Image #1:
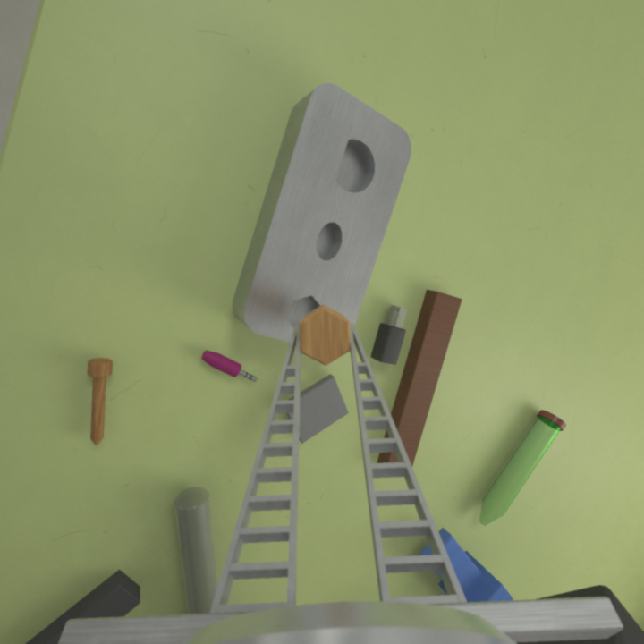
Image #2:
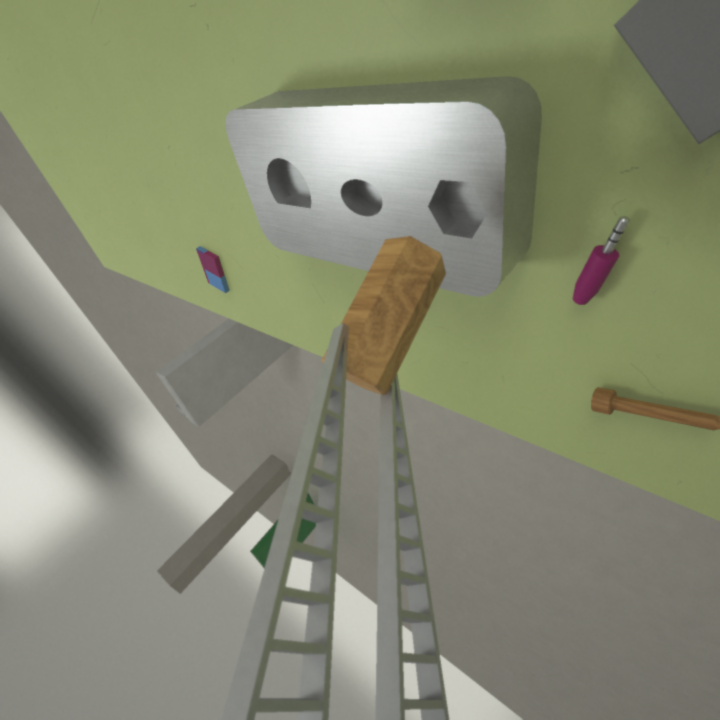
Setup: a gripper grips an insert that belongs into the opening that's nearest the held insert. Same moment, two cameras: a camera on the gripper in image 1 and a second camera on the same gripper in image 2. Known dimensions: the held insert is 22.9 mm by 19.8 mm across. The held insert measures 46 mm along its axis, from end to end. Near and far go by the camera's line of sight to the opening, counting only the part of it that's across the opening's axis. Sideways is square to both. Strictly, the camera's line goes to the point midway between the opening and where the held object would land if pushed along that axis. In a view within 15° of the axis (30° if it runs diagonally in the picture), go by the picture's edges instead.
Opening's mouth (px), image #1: [305, 315]
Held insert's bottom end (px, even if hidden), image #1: [323, 326]
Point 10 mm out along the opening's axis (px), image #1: [312, 318]
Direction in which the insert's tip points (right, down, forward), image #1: [-0.01, -0.08, 1.00]
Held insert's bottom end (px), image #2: [417, 254]
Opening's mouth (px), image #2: [456, 209]
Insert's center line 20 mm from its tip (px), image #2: [390, 307]
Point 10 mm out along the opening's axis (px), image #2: [442, 222]
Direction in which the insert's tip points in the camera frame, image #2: [0.45, -0.88, 0.16]
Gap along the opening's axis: 28.5 mm
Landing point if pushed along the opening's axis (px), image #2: [459, 216]
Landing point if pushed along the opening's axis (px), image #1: [301, 316]
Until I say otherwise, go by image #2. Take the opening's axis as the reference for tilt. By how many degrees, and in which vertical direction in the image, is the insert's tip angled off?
20° up
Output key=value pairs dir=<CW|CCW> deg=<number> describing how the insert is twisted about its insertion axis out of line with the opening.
dir=CCW deg=20
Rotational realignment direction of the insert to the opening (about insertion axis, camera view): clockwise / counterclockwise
clockwise
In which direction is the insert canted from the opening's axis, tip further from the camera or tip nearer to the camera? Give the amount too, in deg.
18 degrees nearer
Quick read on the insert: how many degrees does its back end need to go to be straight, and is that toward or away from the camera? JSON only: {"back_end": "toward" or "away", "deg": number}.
{"back_end": "toward", "deg": 18}
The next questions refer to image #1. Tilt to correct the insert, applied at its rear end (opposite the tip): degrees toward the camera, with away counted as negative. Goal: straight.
-26°
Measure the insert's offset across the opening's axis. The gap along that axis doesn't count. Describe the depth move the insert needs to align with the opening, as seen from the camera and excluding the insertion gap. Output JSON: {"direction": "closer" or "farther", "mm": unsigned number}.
{"direction": "farther", "mm": 1.9}
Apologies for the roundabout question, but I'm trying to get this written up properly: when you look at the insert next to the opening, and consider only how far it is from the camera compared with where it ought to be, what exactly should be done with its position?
Move it farther from the camera
